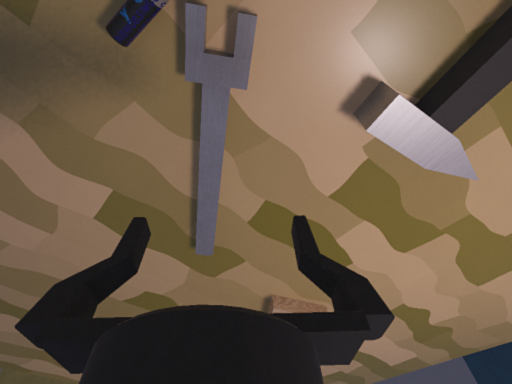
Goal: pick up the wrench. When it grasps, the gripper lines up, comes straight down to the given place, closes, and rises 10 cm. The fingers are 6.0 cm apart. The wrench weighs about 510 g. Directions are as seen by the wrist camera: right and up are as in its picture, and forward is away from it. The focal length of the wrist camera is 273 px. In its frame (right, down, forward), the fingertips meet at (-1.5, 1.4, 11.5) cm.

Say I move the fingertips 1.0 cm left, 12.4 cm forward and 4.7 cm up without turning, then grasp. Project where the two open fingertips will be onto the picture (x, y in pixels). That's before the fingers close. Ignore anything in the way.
(192, 154) and (261, 154)

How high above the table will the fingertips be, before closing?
0.6 cm

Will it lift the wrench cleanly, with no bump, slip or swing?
Yes.
